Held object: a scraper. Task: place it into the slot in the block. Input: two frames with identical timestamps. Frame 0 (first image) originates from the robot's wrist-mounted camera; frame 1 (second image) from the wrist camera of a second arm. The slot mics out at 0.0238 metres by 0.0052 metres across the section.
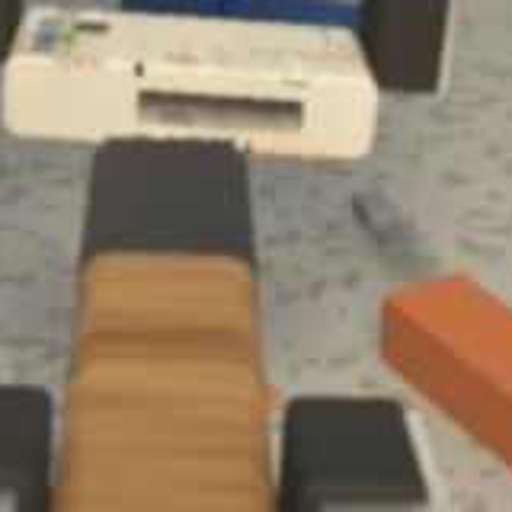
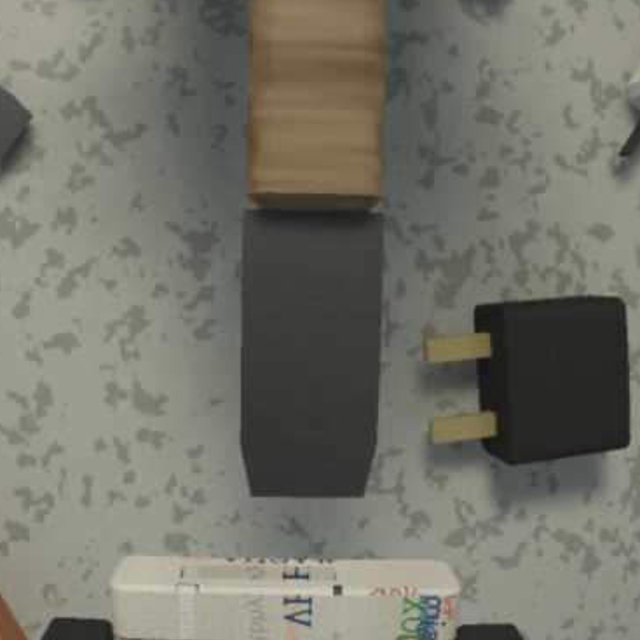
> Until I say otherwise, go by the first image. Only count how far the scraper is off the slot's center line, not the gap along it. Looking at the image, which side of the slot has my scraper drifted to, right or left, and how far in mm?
Left, 7.1 mm
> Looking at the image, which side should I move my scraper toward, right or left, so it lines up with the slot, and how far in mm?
Right, 7.1 mm
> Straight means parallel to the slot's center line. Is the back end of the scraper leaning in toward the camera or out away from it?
away
